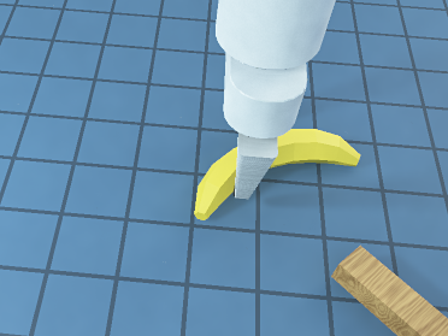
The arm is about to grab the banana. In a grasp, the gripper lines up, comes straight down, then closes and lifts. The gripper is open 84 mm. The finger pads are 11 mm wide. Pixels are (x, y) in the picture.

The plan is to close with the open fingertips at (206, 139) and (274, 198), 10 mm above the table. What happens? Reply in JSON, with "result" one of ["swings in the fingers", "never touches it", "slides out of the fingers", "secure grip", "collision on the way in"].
{"result": "secure grip"}
